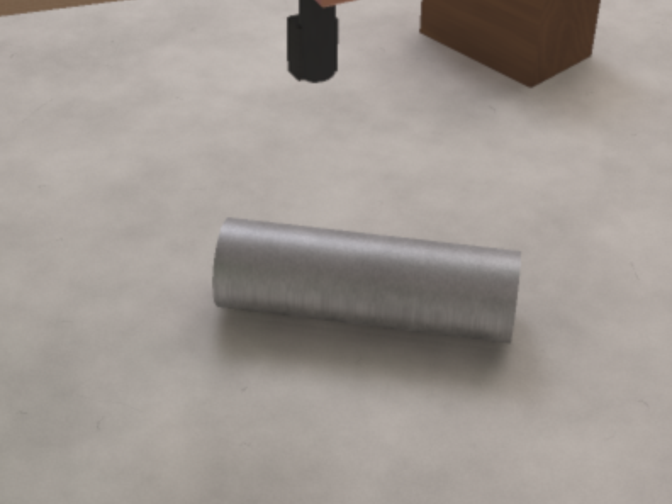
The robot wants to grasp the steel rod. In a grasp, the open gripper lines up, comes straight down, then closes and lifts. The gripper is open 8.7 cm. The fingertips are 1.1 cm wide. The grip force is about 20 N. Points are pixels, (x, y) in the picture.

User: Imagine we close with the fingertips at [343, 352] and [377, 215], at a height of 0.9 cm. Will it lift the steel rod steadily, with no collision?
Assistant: Yes
